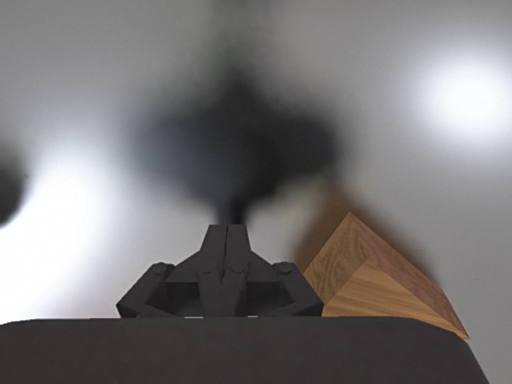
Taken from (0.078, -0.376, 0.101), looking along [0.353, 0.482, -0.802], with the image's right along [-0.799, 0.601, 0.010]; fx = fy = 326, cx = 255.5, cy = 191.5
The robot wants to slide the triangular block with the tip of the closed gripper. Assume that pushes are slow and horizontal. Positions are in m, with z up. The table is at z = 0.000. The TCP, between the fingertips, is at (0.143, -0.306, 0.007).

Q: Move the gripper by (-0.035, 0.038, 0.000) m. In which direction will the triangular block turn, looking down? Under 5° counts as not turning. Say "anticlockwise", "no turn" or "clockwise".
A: clockwise

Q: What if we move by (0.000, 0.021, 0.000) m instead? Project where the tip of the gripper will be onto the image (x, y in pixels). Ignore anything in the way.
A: (259, 269)
